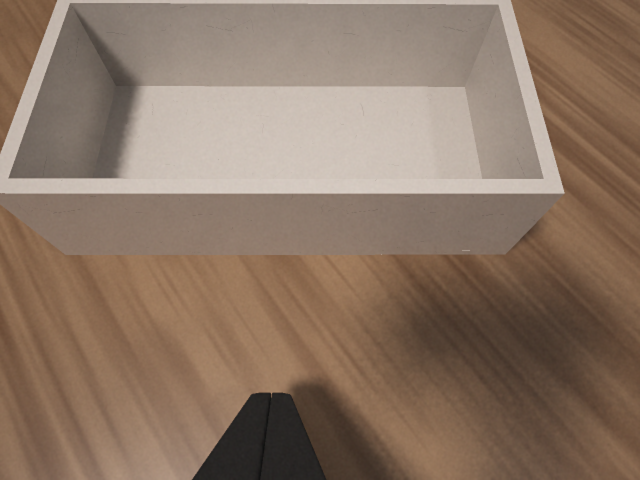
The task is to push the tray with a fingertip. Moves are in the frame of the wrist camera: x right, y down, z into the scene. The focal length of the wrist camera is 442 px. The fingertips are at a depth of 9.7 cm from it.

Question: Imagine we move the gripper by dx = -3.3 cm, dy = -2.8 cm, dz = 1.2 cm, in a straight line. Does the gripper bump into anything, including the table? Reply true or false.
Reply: false

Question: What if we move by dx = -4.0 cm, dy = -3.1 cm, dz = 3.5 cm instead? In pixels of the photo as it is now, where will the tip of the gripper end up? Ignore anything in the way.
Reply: (151, 252)

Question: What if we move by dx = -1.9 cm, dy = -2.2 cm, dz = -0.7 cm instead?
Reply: (172, 300)

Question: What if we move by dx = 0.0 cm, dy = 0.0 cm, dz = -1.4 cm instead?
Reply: (263, 425)

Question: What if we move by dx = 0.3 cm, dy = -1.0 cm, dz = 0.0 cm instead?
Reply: (285, 352)
